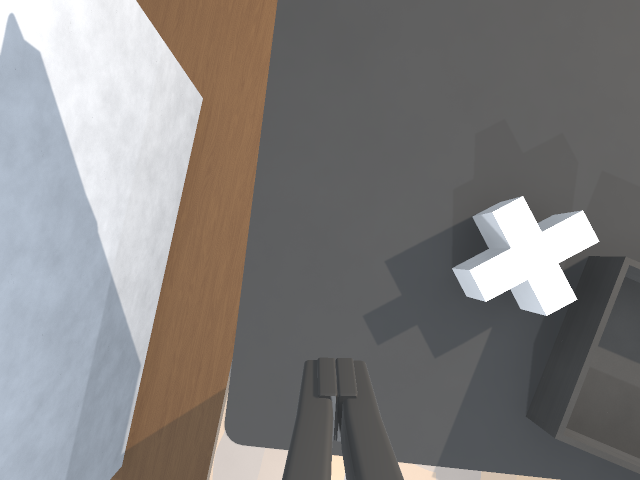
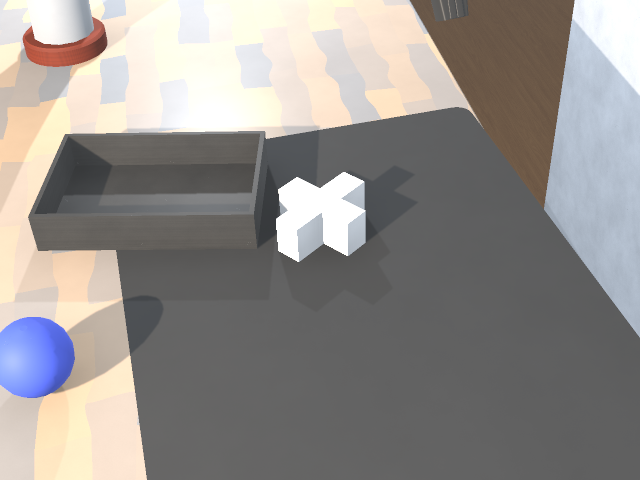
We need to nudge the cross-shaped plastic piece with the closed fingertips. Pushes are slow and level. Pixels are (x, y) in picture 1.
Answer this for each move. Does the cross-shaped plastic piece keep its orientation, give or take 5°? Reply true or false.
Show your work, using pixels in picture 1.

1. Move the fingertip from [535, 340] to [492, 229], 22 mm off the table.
Center of mass: [521, 255]
Looking along the push, its line passes 15 mm left of the center of mass.
Pushing on the left turns it clockwise.
Answer: false
